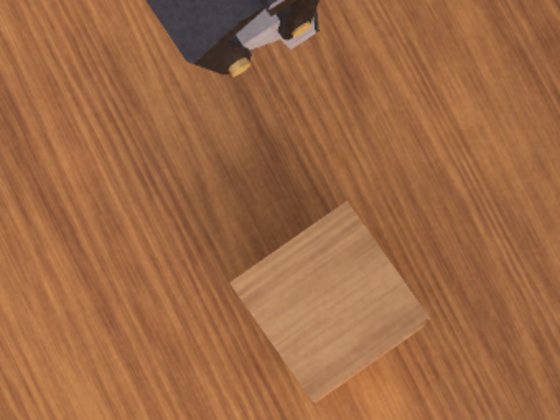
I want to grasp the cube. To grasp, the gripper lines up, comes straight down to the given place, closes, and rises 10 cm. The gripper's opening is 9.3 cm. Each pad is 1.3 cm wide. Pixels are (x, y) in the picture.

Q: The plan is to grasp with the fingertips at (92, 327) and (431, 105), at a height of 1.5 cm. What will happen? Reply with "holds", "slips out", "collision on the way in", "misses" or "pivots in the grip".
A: misses
